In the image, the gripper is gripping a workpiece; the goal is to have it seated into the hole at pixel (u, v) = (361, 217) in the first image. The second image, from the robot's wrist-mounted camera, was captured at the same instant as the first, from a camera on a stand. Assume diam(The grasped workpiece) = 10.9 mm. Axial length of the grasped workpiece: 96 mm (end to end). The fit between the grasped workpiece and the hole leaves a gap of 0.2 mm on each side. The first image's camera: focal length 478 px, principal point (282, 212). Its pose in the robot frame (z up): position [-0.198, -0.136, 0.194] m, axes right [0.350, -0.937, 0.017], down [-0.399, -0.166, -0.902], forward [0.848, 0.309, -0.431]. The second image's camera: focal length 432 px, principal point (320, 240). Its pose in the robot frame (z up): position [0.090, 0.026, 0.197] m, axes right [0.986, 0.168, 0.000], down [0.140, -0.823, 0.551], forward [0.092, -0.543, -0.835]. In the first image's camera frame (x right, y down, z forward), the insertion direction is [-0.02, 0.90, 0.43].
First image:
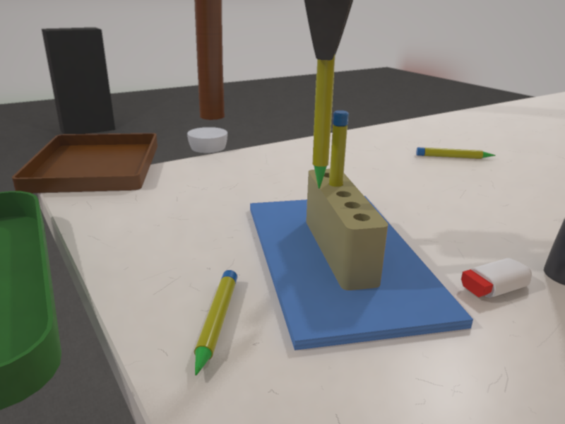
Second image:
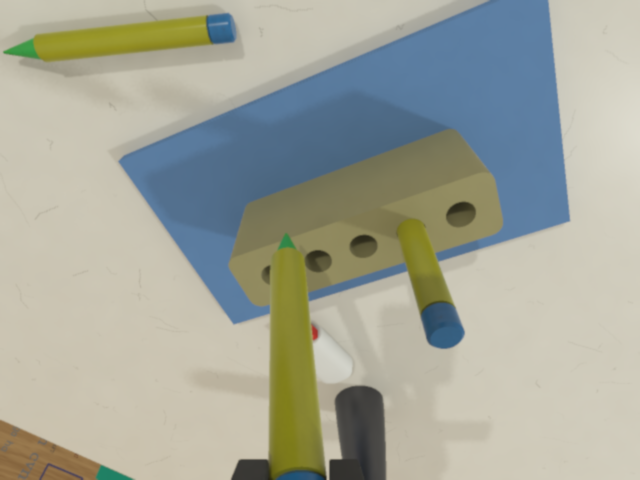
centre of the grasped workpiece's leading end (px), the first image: (319, 188)
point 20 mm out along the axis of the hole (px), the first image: (364, 189)
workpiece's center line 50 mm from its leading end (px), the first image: (323, 114)
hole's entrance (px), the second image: (274, 275)
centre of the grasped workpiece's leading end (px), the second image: (286, 234)
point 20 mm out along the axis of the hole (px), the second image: (270, 308)
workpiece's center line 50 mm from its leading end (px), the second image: (290, 337)
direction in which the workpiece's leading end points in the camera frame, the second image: [-0.09, -0.54, 0.84]
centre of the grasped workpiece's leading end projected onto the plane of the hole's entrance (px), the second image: (288, 212)
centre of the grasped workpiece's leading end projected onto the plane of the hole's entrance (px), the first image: (318, 208)
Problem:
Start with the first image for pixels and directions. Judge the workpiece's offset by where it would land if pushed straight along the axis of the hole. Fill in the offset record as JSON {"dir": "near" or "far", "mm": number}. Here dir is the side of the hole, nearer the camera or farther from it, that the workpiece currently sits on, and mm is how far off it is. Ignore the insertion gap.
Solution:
{"dir": "far", "mm": 8.6}
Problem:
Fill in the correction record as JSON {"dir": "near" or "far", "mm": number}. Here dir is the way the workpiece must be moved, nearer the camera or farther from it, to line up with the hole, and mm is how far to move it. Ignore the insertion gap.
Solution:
{"dir": "near", "mm": 8.6}
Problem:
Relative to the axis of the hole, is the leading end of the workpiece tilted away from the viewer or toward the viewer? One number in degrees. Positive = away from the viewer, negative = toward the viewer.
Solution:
-5
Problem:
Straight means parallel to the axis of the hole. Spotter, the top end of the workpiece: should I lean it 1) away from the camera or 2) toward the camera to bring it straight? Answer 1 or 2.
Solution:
2
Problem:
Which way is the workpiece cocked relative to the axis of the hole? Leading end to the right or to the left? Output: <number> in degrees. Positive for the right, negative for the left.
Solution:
0
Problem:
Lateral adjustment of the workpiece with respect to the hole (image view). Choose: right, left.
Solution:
Right
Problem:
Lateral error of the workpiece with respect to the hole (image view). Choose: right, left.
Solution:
Left
